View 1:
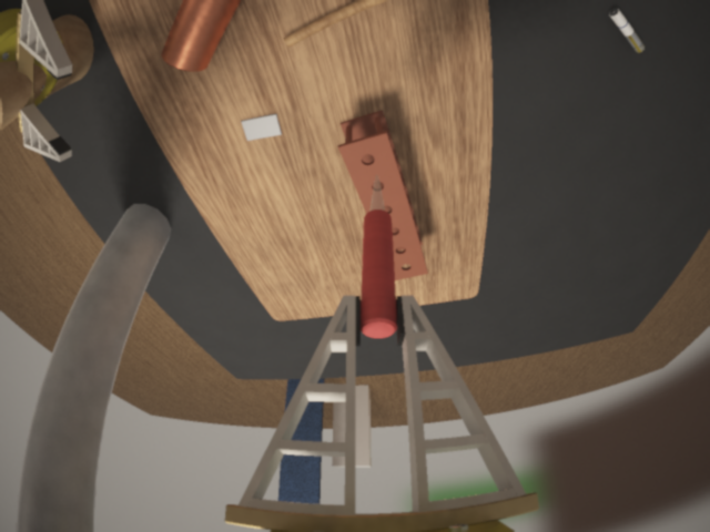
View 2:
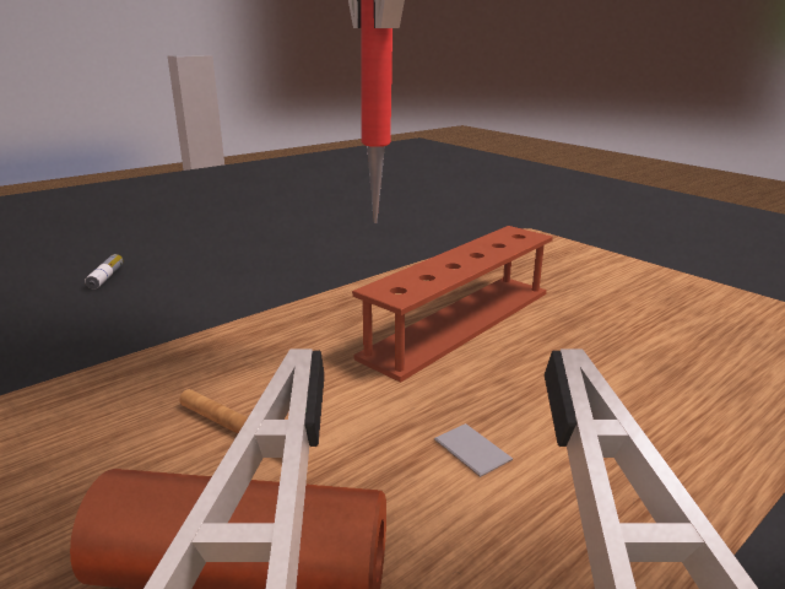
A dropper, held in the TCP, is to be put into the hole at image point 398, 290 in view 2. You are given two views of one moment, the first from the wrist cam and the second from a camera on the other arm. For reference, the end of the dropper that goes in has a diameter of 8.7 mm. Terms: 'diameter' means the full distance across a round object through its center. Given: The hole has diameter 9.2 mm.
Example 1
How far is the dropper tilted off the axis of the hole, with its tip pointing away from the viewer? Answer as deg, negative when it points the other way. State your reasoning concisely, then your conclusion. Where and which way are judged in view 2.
If it were straight, the dropper would be seen about 73° from end-on
It's seen about 71° from end-on
Its back end leans 73 - 71 = 2° toward the viewer, so its tip points away from the viewer
Answer: 2

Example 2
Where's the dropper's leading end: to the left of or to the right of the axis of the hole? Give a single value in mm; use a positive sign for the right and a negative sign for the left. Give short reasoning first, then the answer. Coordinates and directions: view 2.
Tip at [375, 222], hole at [398, 290]
Gap along the axis ≈ 38.2 mm
Pushed straight in, it lands at [376, 292]
Its miss has a component of 22.3 px to the left
Scale that way ≈ 1.9 px/mm
Offset = 22.3 / 1.9 = 11.7 mm
Answer: -11.7
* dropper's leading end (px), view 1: [376, 175]
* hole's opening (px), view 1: [367, 159]
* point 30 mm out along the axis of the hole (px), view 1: [369, 183]
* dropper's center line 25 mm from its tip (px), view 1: [377, 201]
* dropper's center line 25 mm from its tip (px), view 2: [375, 173]
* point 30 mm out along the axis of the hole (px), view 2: [398, 236]
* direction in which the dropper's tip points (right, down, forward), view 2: [-0.02, 0.90, 0.44]
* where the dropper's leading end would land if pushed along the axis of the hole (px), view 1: [373, 145]

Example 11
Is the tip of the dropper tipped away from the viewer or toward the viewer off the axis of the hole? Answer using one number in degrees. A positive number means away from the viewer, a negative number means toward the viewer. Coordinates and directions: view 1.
0
